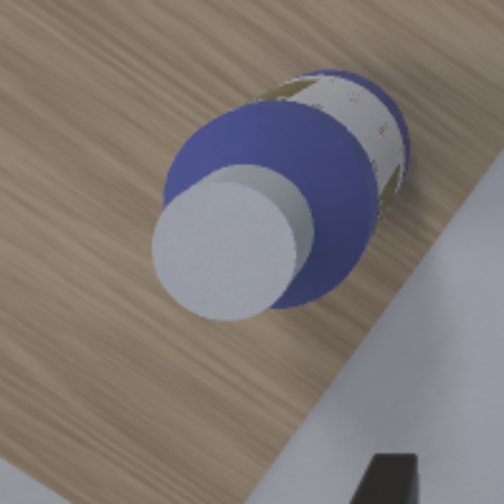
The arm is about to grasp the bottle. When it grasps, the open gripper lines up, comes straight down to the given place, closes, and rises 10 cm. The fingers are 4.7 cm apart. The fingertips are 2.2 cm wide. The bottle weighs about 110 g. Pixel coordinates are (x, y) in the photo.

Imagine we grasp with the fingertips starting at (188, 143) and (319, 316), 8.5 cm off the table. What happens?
It's held firmly, and lifts cleanly.
